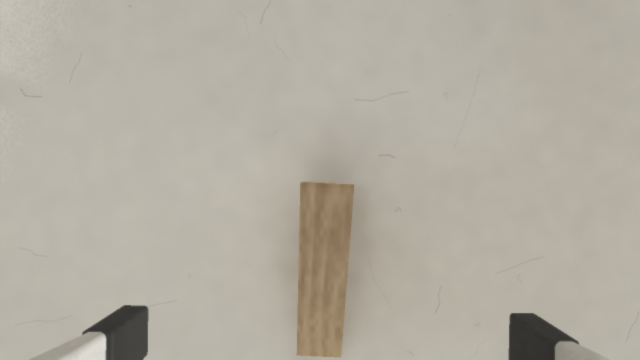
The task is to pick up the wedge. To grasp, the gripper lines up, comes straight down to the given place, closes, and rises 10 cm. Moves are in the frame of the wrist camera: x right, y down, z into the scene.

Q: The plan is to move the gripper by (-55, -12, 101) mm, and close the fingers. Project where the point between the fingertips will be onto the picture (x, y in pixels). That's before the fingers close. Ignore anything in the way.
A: (225, 240)

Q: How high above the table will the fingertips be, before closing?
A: 9 mm

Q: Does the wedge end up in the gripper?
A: No.

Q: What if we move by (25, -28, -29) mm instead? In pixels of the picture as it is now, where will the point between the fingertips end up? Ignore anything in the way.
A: (446, 261)

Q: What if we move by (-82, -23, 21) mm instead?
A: (93, 243)

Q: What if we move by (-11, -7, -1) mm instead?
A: (290, 311)

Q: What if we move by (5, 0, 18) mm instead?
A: (340, 313)

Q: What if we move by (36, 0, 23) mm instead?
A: (429, 308)

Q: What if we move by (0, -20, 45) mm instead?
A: (325, 242)

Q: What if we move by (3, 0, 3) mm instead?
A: (336, 330)
